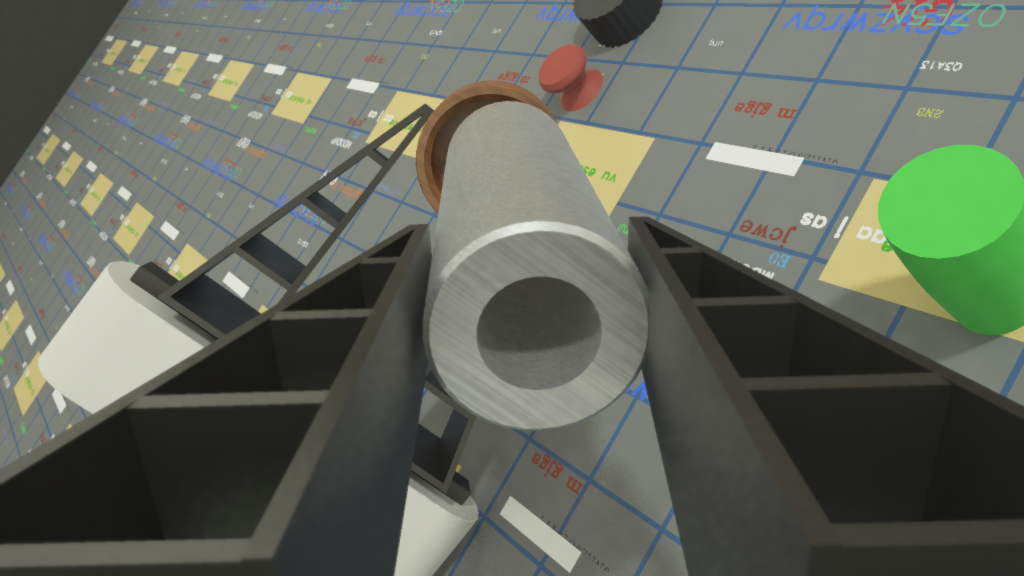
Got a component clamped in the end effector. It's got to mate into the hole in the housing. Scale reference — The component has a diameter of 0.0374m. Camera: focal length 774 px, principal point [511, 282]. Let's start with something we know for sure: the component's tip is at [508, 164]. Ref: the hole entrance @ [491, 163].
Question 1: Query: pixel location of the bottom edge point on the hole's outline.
[492, 222]

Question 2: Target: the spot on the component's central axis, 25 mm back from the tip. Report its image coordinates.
[512, 185]

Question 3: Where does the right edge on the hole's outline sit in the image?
[552, 163]

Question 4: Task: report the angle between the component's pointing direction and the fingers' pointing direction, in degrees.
4

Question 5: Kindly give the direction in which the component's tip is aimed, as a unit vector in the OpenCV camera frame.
[-0.05, -0.37, 0.93]

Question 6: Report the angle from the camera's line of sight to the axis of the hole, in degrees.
9

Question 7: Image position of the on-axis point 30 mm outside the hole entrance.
[490, 181]

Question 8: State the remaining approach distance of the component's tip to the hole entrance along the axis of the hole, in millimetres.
Can't tell exactly when looking along the axis: probably 0 to 22 mm. A side view would settle it.

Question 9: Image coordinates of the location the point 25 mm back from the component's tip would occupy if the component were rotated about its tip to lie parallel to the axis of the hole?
[509, 179]

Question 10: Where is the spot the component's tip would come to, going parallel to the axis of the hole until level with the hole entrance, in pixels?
[508, 160]

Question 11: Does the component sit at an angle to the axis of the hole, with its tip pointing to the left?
Yes

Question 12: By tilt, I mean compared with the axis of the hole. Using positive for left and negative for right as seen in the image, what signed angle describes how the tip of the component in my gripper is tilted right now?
2°

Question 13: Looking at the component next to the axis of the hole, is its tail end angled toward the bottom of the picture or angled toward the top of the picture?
Down

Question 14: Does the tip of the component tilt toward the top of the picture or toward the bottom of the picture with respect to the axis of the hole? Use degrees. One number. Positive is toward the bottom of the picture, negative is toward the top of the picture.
-4

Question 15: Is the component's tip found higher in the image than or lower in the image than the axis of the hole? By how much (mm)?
1.0 mm higher

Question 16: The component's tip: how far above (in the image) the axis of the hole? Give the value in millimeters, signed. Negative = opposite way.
1.0

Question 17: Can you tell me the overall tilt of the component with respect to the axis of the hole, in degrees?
4
